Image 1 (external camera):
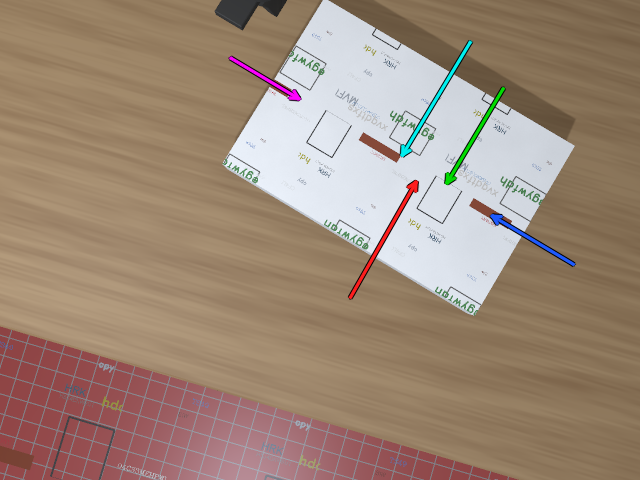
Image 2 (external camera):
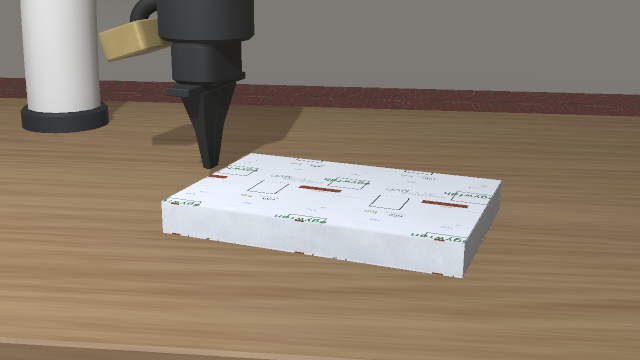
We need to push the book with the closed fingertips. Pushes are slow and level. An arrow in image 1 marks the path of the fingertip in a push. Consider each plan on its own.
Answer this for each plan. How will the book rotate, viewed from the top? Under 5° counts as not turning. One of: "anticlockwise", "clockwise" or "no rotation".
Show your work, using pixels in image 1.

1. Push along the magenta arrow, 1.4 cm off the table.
Center of mass: [396, 157]
Path: [230, 58] to [298, 98]
The line of the push goes through the center of mass.
That leaves almost no lever to turn it.
Answer: no rotation

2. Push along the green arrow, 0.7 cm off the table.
Center of mass: [396, 157]
Path: [503, 88] to [447, 182]
Looking along the push, its line passes 4.1 cm left of the center of mass.
Pushing on the left turns it clockwise.
Answer: clockwise
